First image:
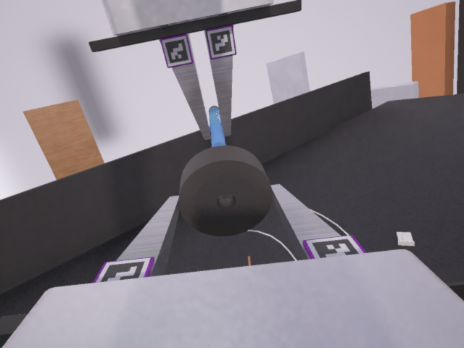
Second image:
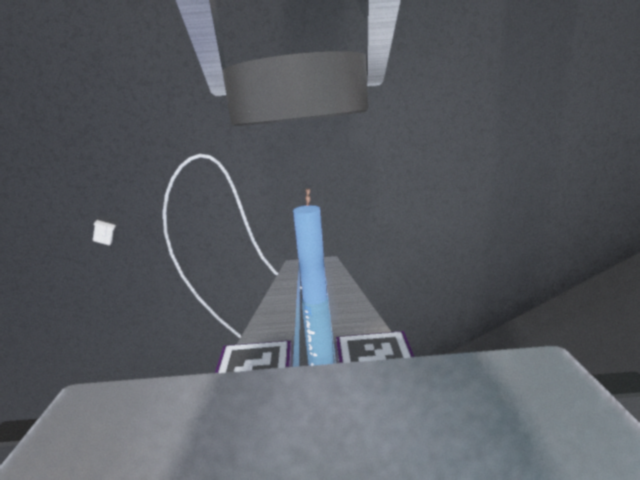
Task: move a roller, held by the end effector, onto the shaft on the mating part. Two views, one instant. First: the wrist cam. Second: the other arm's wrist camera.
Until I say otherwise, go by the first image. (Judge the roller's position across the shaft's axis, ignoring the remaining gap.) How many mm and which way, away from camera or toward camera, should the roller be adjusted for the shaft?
7.6 mm toward the camera.
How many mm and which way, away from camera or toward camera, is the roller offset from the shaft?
7.6 mm away from the camera.
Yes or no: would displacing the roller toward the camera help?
Yes
